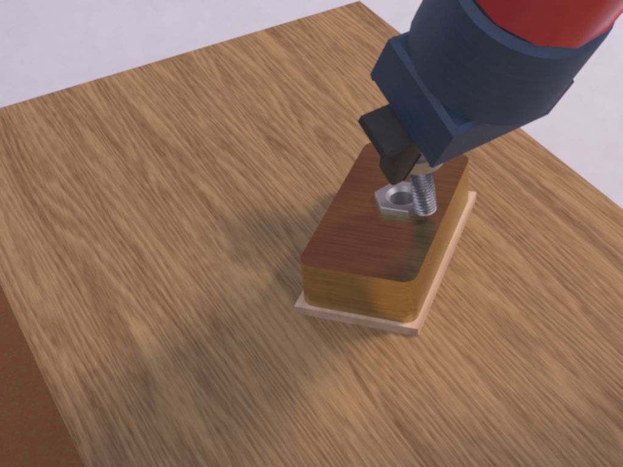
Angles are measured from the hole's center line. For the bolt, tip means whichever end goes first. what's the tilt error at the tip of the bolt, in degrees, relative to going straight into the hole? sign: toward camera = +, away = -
-3°
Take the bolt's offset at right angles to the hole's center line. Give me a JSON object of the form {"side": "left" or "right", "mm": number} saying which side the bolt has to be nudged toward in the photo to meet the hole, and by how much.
{"side": "left", "mm": 11.5}
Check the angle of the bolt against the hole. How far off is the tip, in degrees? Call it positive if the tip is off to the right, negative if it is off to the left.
+3°
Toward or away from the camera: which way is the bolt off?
Toward the camera
